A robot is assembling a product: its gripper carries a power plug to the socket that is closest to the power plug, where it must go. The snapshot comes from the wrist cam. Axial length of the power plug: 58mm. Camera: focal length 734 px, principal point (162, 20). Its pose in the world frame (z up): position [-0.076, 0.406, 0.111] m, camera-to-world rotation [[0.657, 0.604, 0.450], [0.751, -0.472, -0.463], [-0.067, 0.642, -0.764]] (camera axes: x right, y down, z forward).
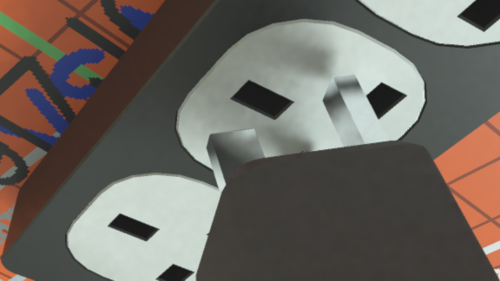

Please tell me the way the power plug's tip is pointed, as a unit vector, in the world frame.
[-0.28, -0.14, -0.95]
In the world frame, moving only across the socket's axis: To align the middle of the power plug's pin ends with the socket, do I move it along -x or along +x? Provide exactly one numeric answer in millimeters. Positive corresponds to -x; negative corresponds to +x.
-4.1
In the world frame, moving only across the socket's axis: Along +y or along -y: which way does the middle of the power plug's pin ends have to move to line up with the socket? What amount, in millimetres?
+y, 3.1 mm
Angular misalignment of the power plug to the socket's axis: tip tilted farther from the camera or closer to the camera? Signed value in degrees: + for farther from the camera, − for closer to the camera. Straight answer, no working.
-10
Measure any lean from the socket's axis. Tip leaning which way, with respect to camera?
Toward the camera.
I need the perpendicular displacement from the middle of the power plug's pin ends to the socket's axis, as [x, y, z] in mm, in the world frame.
[4.1, 3.1, 0.0]
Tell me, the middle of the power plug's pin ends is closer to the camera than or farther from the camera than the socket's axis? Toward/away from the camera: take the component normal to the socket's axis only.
Closer
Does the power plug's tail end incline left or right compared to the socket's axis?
Right
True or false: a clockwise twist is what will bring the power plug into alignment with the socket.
True
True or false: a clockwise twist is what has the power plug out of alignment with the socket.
False
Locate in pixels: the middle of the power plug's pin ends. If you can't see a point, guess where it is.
(270, 130)
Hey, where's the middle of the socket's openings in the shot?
(296, 116)
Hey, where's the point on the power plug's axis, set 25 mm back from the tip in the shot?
(322, 264)
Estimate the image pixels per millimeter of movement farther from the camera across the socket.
3.8
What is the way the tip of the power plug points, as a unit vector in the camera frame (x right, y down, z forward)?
[-0.22, -0.71, 0.66]
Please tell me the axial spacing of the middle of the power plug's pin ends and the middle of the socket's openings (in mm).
4.6 mm
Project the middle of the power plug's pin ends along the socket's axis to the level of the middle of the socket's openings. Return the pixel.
(268, 111)
